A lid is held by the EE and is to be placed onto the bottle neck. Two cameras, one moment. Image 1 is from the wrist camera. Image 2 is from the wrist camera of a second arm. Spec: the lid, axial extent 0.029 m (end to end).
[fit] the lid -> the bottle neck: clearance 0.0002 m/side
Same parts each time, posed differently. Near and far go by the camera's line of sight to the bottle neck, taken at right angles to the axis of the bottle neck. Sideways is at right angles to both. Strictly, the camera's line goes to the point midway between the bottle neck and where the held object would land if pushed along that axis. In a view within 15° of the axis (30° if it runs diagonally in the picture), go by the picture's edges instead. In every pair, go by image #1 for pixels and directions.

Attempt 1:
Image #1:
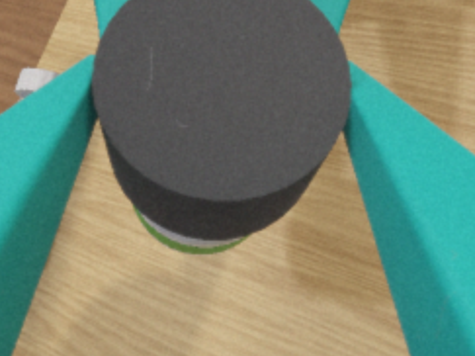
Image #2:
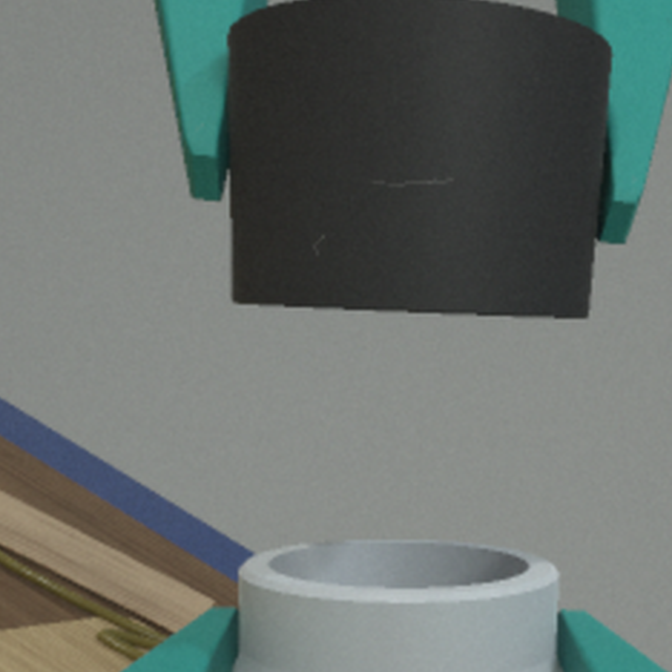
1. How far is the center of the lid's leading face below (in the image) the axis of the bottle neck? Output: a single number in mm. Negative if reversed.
5
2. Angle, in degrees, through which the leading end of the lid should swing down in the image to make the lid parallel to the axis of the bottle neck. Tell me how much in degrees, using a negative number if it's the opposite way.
-5
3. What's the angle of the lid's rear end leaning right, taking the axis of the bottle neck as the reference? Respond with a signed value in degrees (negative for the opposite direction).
-1
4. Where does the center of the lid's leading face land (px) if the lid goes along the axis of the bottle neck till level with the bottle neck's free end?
[205, 166]

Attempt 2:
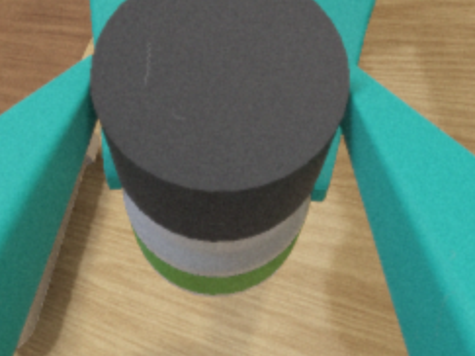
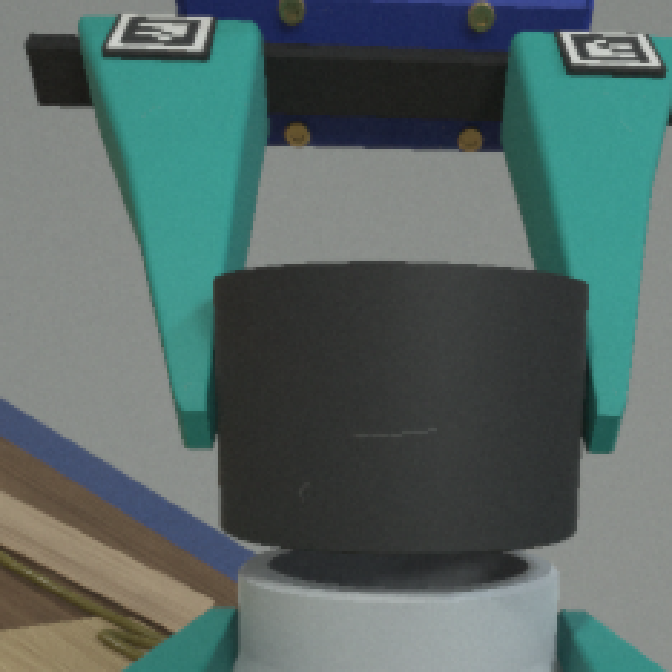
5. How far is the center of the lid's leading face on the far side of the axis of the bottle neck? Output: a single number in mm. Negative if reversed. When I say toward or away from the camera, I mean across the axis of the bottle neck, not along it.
0
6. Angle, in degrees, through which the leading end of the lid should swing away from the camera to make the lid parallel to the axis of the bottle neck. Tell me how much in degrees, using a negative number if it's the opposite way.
0
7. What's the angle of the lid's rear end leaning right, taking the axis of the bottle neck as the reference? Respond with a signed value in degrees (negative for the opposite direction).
0
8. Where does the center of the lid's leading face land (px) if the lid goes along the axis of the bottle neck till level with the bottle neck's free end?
[219, 143]

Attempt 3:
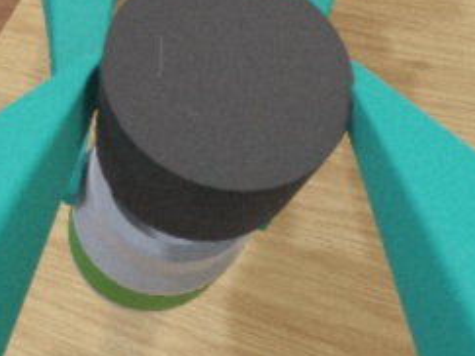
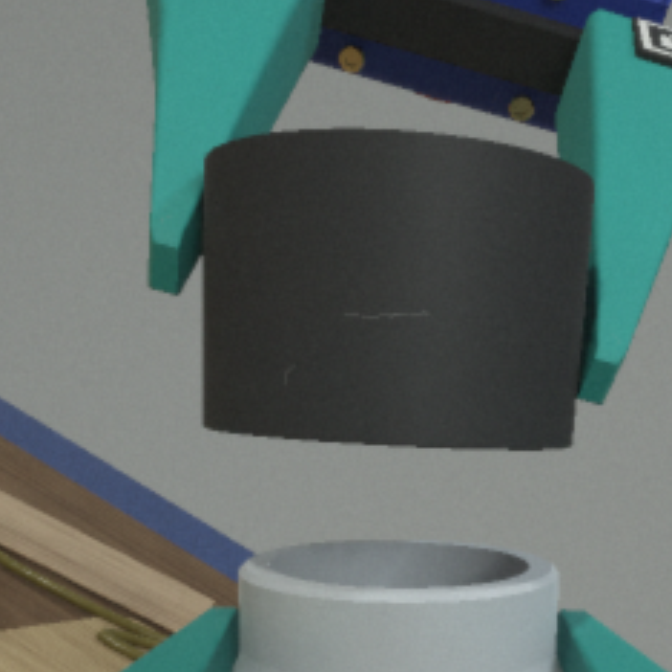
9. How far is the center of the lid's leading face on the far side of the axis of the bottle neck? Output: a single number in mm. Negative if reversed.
2
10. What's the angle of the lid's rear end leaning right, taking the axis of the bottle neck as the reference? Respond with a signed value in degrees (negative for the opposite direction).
-2
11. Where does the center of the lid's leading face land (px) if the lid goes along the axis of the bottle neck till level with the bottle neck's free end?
[188, 163]

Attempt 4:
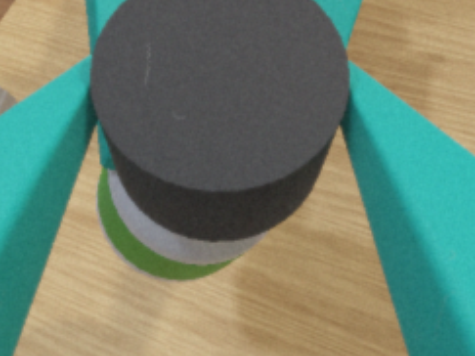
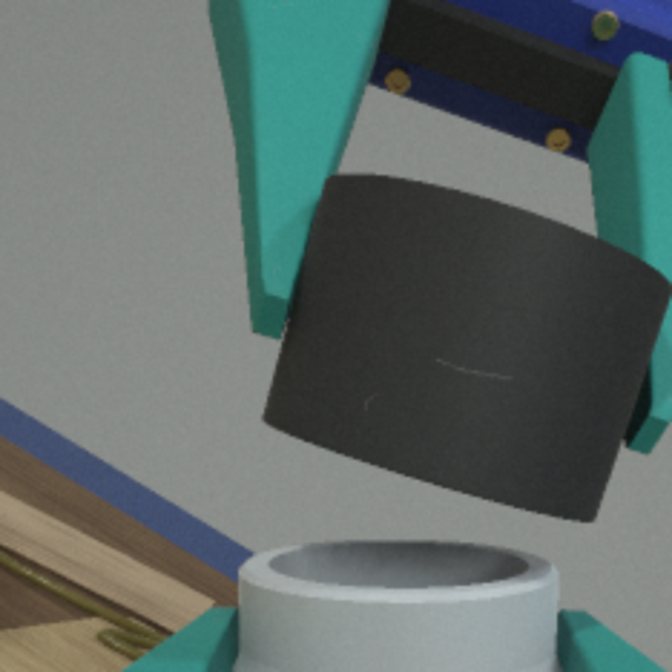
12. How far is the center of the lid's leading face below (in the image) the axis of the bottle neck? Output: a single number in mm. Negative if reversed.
4
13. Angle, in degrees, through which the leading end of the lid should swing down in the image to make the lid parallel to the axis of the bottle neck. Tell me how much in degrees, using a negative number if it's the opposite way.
-1
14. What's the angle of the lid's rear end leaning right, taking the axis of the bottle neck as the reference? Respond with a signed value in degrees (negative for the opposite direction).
-16
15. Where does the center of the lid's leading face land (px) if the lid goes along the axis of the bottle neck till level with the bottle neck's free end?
[204, 154]

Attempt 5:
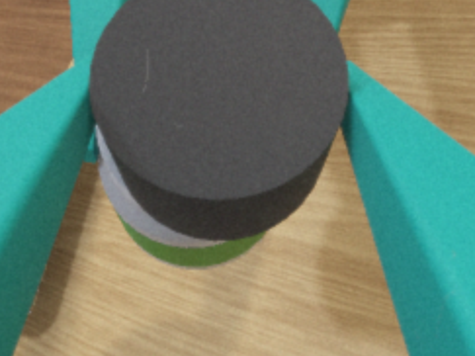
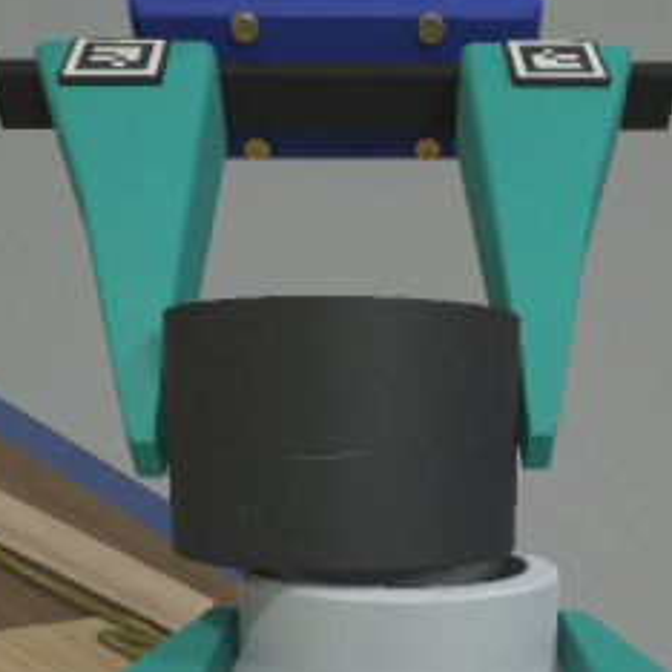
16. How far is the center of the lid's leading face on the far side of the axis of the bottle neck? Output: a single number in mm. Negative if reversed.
-5
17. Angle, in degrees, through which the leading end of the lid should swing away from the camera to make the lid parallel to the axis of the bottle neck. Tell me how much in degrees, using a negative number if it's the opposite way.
-2
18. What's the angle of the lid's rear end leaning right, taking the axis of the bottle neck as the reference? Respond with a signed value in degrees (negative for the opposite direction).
0
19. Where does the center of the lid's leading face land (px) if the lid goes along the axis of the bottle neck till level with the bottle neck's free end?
[221, 135]
